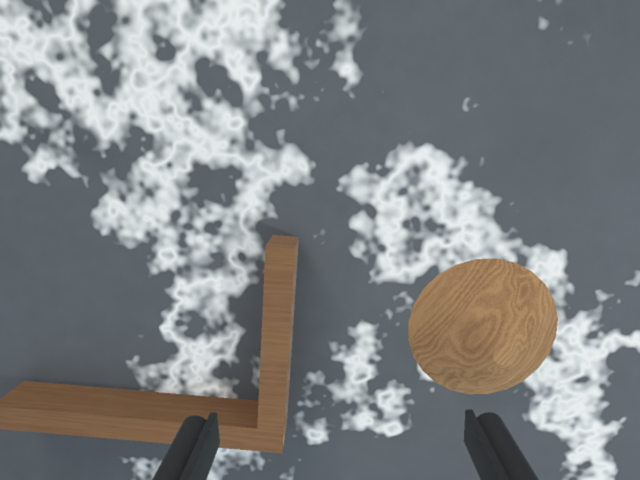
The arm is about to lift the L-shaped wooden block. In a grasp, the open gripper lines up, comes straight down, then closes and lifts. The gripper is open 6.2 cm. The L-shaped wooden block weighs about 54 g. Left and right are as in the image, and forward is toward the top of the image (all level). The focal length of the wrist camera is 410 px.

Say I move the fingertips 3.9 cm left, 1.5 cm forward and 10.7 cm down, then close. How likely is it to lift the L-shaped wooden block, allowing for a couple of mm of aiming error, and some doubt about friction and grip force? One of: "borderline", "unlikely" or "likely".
likely
